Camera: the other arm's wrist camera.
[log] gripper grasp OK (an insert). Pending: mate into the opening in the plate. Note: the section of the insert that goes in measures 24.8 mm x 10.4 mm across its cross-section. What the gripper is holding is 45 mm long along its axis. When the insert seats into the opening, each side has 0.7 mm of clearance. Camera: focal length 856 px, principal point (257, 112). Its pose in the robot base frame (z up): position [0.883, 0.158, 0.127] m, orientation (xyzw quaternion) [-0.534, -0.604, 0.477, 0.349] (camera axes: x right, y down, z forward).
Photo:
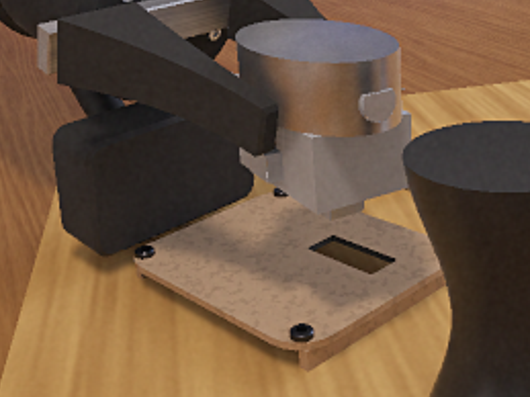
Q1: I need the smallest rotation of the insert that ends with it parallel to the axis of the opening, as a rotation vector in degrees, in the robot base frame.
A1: [0, 0, 0]
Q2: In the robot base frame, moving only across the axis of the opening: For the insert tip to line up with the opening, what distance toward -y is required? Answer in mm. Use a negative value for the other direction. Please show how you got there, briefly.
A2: Move to the right ≈ 6.7 mm, along [-0.13, 0.99, 0.00]
Move away from the viewer ≈ 17.2 mm, along [-0.99, -0.13, 0.00]
y: 6.7 × 0.99 + 17.2 × -0.13 = 4.4 mm
Answer: -4.4
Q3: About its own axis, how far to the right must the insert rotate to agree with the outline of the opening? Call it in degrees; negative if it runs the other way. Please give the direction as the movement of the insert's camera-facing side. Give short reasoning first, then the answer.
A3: Across its lower end, its midline runs from (308, 205) to (339, 196)
Matched to the opening, that would run from (311, 207) to (336, 195)
So it's rolled about 15° to the left
Answer: 15
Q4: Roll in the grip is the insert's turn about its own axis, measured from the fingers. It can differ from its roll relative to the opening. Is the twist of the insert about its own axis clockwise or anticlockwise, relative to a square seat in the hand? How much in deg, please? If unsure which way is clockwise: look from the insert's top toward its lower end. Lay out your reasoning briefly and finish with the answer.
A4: Across its lower end, its midline runs from (308, 205) to (339, 196)
Square in the fingers, that would run from (311, 207) to (336, 195)
So it's rolled about 15° clockwise
Answer: Clockwise, 15 degrees
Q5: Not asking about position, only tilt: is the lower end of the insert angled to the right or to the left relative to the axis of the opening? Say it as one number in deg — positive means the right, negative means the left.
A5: 0
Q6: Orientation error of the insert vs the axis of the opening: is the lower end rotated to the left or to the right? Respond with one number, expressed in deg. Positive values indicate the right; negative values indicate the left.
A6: 0
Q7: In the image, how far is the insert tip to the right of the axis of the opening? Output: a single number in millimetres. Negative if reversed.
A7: -6.7
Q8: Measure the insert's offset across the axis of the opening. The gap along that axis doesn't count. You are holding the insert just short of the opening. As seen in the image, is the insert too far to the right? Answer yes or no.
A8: No
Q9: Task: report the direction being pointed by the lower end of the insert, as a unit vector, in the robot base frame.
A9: [0.00, 0.00, -1.00]
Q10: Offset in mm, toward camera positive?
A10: 17.2 mm
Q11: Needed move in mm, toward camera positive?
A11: -17.2 mm
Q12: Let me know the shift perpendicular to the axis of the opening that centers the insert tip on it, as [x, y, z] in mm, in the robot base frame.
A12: [-17.9, 4.5, 0.0]
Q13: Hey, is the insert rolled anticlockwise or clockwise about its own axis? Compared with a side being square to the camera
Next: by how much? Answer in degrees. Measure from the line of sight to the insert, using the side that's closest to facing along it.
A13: Anticlockwise, 29 degrees
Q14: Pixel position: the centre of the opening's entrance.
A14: (351, 253)
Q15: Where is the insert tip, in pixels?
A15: (323, 201)
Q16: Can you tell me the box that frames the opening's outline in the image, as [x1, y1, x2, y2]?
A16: [306, 234, 398, 274]
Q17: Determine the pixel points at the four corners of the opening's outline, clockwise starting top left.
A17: (306, 248), (333, 234), (398, 259), (371, 274)
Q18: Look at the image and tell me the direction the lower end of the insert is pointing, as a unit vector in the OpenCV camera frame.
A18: [0.09, 0.95, 0.30]
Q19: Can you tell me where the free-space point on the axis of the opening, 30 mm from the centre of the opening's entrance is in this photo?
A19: (345, 159)
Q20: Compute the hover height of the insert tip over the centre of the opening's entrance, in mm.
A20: 25.1 mm
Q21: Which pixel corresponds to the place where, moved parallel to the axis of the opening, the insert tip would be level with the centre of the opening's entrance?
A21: (329, 283)
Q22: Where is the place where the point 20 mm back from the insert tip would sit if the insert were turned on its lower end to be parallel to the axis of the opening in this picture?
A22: (319, 131)
